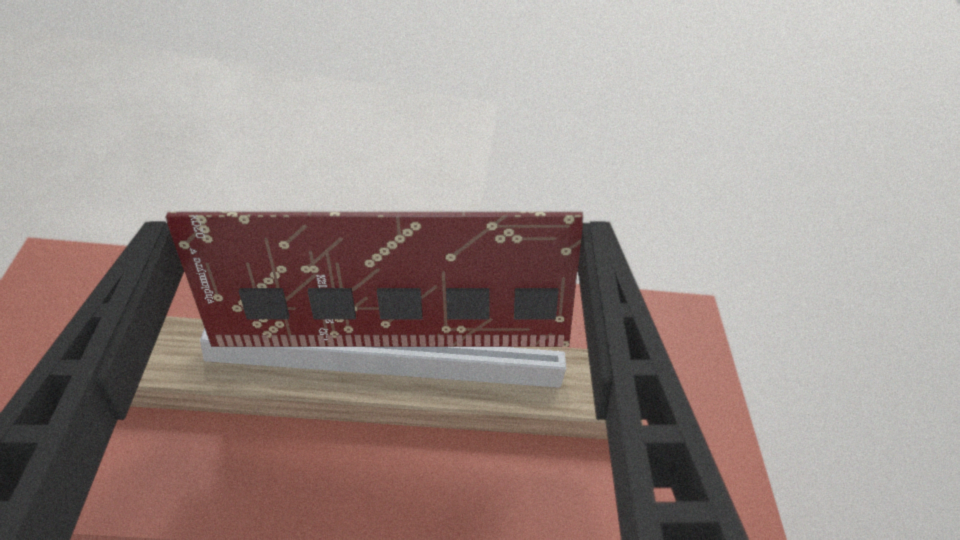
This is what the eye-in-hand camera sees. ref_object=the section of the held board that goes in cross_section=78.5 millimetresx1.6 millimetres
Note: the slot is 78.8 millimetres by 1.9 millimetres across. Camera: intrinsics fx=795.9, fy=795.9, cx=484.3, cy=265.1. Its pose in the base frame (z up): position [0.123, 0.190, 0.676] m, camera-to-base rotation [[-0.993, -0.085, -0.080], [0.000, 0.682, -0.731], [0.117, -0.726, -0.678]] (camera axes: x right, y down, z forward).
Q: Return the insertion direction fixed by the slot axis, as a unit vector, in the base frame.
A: [0.00, 0.00, -1.00]
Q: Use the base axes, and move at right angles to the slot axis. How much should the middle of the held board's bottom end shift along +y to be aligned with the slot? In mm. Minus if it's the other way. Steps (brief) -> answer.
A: Move right ≈ -0.7 mm, along [-1.00, -0.05, 0.00]
Move to the far side ≈ 3.7 mm, along [0.05, -1.00, 0.00]
y: -0.7 × -0.05 + 3.7 × -1.0 = -3.7 mm
Final answer: -3.7
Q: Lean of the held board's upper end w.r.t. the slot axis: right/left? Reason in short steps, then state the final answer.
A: Lower end at (390, 344)
30 mm back along its center line: (378, 242)
If it were straight, that would be at (396, 243)
The difference has a component of 18.2 px left
At about 5.19 px/mm, that's 18.2 / 5.19 = 3.5 mm
Its upper end leans asin(3.5 / 30) = 7° that way, so its lower end points right
Final answer: Left
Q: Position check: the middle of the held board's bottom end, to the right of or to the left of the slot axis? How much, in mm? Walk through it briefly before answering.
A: Lower end at (390, 344), slot at (387, 345)
Gap along the axis ≈ 4.7 mm
Pushed straight in, it lands at (389, 358)
Its miss has a component of 3.1 px right
Scale that way ≈ 4.46 px/mm
Offset = 3.1 / 4.46 = 0.7 mm
Final answer: Right, 0.7 mm
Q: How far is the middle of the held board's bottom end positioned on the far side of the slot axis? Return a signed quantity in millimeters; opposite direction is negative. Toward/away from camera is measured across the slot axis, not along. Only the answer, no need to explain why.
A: -3.7
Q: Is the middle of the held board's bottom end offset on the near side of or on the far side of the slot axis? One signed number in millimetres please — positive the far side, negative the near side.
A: -3.7
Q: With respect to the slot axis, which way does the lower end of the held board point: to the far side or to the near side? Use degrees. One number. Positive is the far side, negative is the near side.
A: 0
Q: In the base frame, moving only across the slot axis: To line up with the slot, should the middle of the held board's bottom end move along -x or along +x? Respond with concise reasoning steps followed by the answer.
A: Move right ≈ -0.7 mm, along [-1.00, -0.05, 0.00]
Move to the far side ≈ 3.7 mm, along [0.05, -1.00, 0.00]
x: -0.7 × -1.0 + 3.7 × 0.05 = 0.9 mm
Final answer: +x
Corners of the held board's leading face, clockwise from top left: (220, 341), (560, 341), (561, 347), (219, 347)
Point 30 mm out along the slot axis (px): (392, 247)
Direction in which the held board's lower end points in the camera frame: [0.00, 0.73, 0.68]
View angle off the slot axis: 41 degrees
